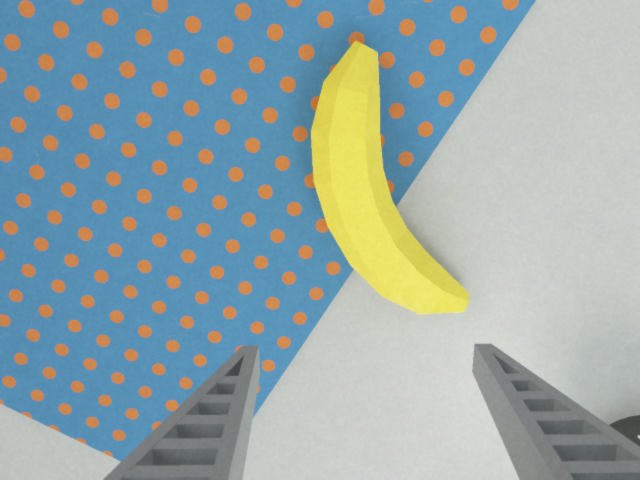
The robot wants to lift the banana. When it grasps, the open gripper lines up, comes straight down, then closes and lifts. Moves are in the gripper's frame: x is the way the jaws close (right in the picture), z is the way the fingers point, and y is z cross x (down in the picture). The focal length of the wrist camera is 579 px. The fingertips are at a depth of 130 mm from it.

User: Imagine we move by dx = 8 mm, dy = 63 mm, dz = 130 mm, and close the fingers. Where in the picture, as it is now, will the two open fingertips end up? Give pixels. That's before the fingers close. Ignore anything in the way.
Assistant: (308, 339) and (410, 338)

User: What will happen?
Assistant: The fingers miss it, and close on air.

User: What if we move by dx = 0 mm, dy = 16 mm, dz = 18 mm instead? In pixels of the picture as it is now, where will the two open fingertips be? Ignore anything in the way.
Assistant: (268, 377) and (451, 375)

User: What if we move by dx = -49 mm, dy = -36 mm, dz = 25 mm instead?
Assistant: (65, 182) and (260, 180)

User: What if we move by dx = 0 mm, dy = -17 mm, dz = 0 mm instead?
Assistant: (255, 289) and (478, 286)

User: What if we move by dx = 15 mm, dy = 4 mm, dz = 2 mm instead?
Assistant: (327, 372) and (536, 369)

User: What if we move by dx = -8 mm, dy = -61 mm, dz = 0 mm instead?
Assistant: (206, 79) and (456, 77)

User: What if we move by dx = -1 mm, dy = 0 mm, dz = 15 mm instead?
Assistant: (259, 329) and (451, 327)

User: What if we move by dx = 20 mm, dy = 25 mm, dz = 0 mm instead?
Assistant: (347, 453) and (549, 451)
